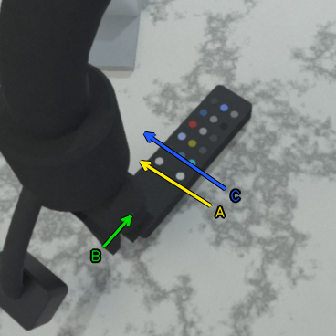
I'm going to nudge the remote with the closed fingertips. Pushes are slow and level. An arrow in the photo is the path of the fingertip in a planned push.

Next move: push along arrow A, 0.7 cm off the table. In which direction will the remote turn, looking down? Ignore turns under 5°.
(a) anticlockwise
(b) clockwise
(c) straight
b
